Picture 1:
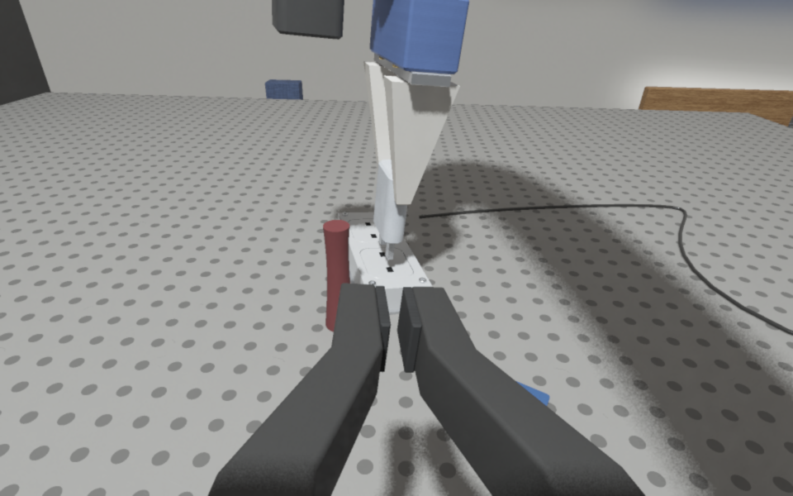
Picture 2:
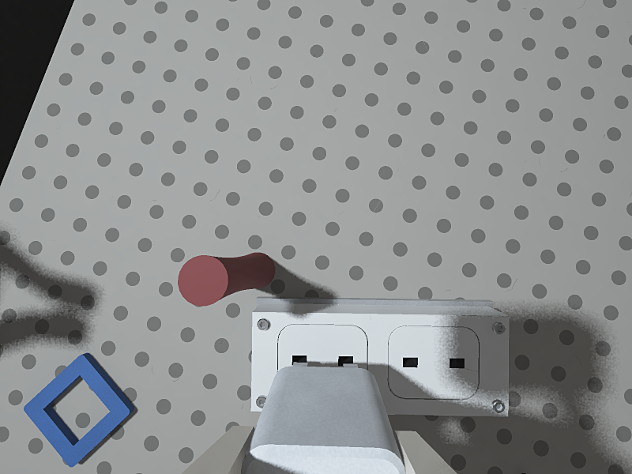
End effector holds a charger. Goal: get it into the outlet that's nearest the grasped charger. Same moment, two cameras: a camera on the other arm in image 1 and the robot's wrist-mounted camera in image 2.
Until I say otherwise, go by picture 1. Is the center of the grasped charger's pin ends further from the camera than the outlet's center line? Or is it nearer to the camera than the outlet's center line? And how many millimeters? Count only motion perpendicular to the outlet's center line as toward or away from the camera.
1.0 mm further
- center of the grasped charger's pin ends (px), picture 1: x=385, y=250
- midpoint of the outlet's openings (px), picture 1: x=386, y=261
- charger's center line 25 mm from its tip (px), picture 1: x=388, y=219
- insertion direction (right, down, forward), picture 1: [-0.10, 0.87, 0.49]
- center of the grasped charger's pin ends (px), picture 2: x=325, y=367
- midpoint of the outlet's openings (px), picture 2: x=322, y=360
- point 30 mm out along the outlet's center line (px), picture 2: x=321, y=393
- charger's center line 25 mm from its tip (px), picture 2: x=324, y=397
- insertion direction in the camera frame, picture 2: [0.01, 0.01, 1.00]
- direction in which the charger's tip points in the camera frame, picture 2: [0.01, 0.01, 1.00]
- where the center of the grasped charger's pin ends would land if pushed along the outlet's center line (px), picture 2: x=325, y=358
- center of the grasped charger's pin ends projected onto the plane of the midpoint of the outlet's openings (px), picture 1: x=384, y=260
